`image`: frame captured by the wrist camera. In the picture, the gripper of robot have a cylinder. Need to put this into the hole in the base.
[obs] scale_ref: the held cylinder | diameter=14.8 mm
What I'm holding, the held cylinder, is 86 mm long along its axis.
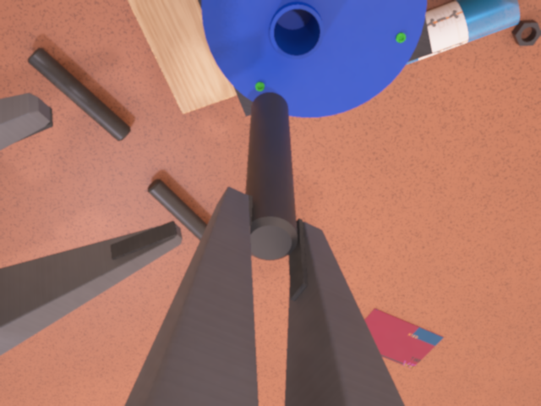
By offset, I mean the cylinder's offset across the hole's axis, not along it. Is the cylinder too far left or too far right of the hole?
left
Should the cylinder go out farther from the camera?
No
